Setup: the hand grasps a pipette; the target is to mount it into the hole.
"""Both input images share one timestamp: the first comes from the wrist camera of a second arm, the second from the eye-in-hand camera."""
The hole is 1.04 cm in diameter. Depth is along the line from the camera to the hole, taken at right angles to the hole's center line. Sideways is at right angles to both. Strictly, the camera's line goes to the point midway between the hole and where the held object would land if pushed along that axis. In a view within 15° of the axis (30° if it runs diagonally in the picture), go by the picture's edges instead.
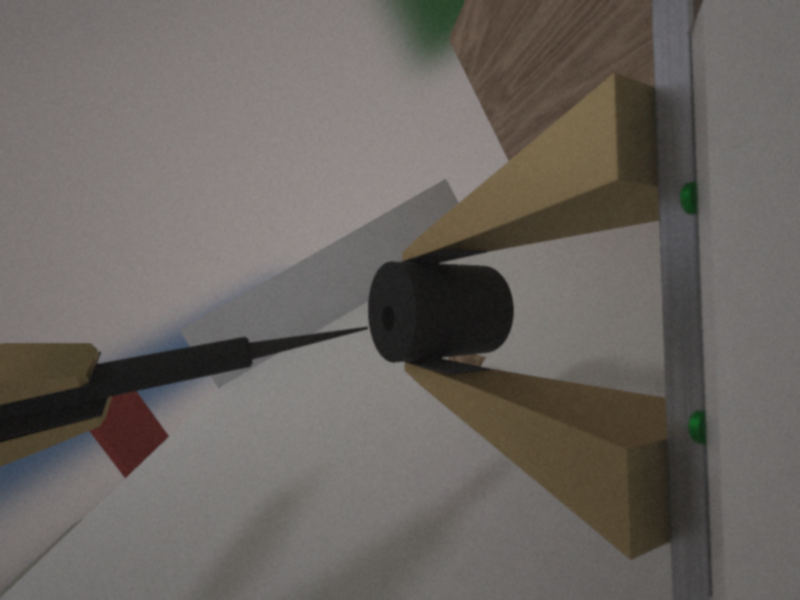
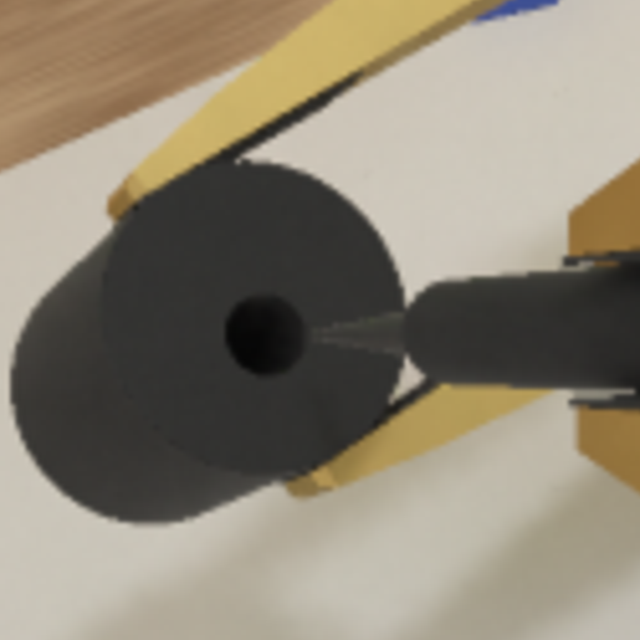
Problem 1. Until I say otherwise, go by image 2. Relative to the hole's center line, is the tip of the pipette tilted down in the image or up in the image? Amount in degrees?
Up, 9°
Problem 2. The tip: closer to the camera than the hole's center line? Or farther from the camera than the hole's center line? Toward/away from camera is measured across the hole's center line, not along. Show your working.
Image 2: tip at (316, 335), hole at (265, 335)
Image 1: tip at (367, 327), hole at (388, 318)
Let g be the gap along the axis, d the offset away from image 2's camera, and s the offset downward in image 2
s ≈ 3.2 mm
In image 2 it looks 4.9 mm out along the axis: 0.39 g + 0.92 d - 0.02 s = 4.9
In image 1 it looks 7.8 mm out along the axis: 0.88 g - 0.47 d + 0.03 s = 7.8
Solving: g = 9.5 mm, d = 1.4 mm
Final answer: Farther
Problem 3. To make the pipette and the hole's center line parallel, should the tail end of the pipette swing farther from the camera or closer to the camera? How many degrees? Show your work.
Tip at (316, 335)
50 mm back along its center line: (480, 331)
If it were straight, that would be at (499, 226)
The difference has a component of 65.4 px closer to the camera
At about 9.05 px/mm, that's 65.4 / 9.05 = 7.2 mm
Its tail end leans asin(7.2 / 50) = 8° that way, so its tip points farther from the camera
Final answer: Farther, 8°
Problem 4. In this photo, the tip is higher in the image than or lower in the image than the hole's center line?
Lower
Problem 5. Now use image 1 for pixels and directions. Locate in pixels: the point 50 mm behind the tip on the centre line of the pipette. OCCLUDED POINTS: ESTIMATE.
(223, 356)
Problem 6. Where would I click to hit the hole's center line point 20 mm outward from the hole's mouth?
(339, 320)
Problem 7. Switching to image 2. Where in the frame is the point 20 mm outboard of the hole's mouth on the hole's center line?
(324, 297)
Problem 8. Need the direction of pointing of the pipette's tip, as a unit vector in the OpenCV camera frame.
[-0.44, 0.07, 0.90]
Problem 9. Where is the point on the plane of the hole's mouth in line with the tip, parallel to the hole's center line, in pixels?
(288, 351)
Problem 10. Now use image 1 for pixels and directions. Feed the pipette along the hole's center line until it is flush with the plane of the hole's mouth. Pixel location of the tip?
(389, 326)
